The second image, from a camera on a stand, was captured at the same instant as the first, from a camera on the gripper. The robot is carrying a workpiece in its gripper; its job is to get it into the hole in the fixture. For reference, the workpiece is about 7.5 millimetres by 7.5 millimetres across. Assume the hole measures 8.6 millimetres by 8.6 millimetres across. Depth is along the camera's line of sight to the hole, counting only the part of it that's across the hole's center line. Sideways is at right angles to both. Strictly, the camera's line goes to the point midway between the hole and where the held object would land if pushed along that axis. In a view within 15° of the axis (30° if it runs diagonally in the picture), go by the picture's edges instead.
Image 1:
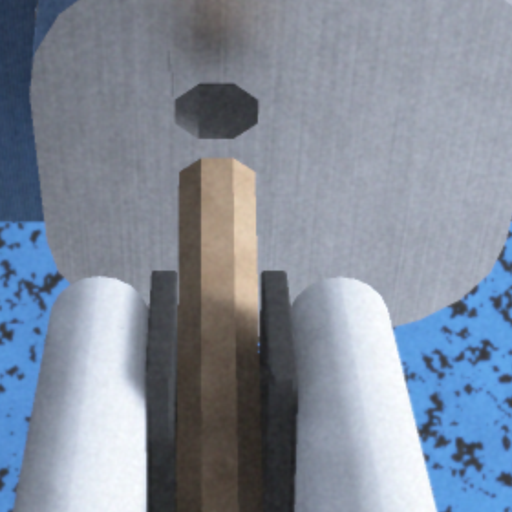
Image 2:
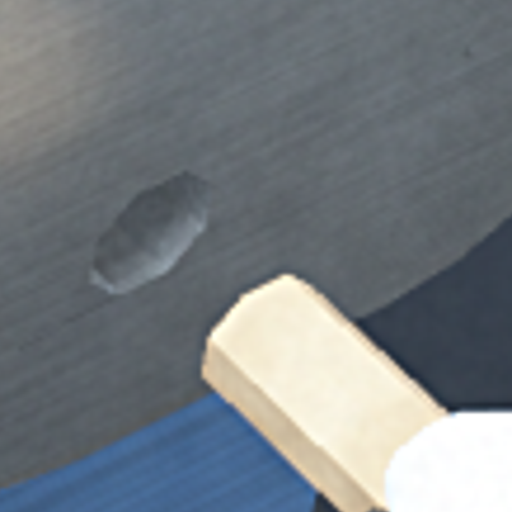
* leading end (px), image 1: [216, 181]
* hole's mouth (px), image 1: [216, 112]
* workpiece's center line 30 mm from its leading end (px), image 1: [218, 443]
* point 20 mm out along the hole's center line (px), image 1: [217, 270]
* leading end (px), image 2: [256, 330]
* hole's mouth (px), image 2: [152, 233]
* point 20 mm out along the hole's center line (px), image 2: [384, 458]
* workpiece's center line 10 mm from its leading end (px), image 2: [375, 444]
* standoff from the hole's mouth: 9.0 mm
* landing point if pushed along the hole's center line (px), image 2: [154, 232]
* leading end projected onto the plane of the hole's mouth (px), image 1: [216, 113]
